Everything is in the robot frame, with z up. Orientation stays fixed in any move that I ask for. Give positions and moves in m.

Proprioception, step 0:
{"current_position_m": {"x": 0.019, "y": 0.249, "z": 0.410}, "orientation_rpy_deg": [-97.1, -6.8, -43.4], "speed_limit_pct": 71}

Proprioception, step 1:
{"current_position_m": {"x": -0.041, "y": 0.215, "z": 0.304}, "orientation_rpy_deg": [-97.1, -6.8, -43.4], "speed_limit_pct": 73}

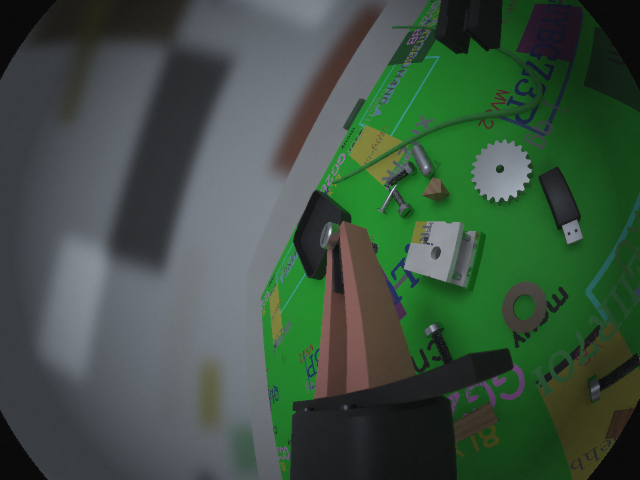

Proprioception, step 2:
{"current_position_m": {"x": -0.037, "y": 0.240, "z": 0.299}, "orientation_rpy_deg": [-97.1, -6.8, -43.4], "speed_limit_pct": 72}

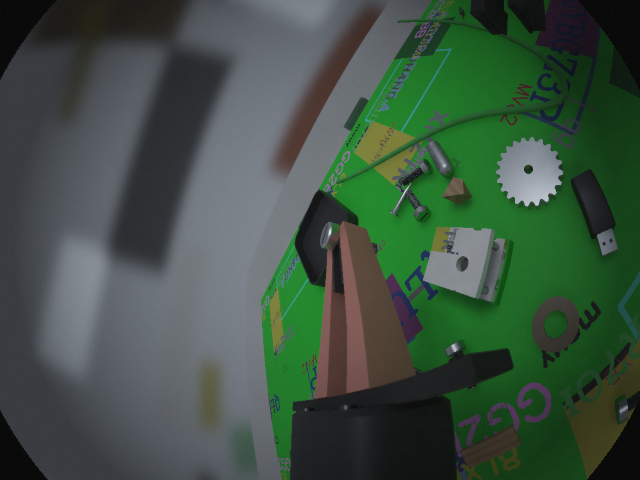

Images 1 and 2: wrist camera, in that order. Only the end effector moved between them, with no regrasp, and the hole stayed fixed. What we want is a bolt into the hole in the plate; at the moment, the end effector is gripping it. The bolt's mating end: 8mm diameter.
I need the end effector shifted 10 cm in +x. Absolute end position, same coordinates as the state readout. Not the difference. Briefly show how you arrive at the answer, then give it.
Now at {"x": -0.037, "y": 0.240, "z": 0.299}
Move by {"x": 0.100, "y": 0.000, "z": 0.000}
x: -0.037 + 0.100 = 0.063
y: 0.240 + 0.000 = 0.240
z: 0.299 + 0.000 = 0.299
Answer: {"x": 0.063, "y": 0.240, "z": 0.299}
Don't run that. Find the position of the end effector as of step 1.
{"x": -0.041, "y": 0.215, "z": 0.304}
